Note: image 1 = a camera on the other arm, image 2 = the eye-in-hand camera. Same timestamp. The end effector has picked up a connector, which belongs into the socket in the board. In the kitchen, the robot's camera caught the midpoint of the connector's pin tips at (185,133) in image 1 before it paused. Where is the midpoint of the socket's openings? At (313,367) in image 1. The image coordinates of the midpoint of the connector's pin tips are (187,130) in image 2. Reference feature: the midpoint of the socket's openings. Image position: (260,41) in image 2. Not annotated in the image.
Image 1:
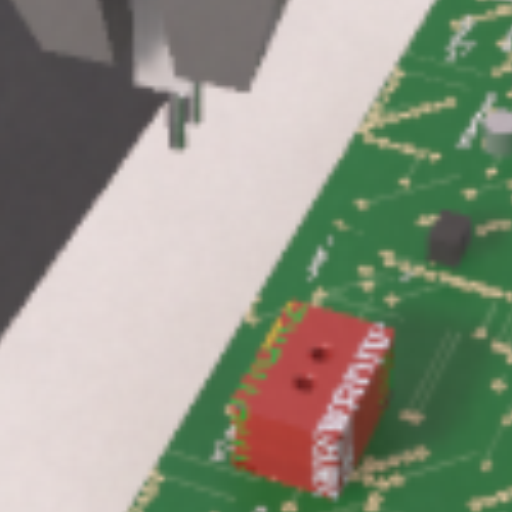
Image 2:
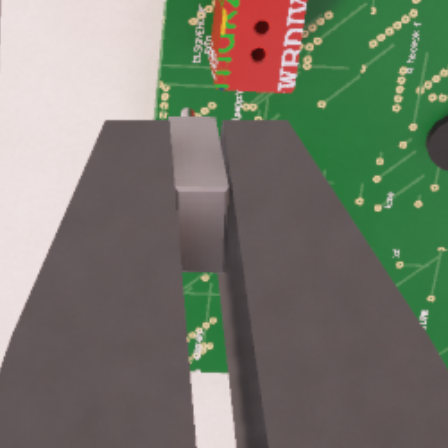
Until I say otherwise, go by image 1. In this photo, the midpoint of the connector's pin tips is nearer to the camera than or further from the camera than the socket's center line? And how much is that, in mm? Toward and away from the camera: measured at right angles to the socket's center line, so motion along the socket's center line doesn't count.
Further, 3.9 mm
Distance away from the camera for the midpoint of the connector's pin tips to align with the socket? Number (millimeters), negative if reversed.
-3.9
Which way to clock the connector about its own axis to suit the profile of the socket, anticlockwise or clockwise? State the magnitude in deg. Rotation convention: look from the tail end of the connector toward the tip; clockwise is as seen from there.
Clockwise, 4°
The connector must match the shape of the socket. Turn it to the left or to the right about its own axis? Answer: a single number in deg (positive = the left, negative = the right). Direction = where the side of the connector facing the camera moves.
4
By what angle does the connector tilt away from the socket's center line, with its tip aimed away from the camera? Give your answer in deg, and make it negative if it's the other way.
-6
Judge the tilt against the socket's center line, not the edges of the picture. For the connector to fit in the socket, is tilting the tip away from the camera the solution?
Yes
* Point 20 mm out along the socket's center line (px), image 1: (312,189)
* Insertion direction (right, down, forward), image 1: [0.02, 0.76, 0.65]
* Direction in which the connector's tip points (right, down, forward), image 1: [0.01, 0.82, 0.57]
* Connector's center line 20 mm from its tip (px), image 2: (198,213)
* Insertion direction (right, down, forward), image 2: [-0.01, -0.43, 0.90]
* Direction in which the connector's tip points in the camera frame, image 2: [0.02, -0.34, 0.94]
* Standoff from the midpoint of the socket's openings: 22.7 mm
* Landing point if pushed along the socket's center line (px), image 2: (171,41)
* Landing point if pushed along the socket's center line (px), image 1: (195,336)
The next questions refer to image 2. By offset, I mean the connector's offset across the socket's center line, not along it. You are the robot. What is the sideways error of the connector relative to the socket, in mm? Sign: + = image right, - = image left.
-10.0 mm
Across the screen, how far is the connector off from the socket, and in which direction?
10.0 mm to the left
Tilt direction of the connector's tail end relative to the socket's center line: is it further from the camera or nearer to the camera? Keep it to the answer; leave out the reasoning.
Nearer
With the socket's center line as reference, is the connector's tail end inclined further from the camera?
No
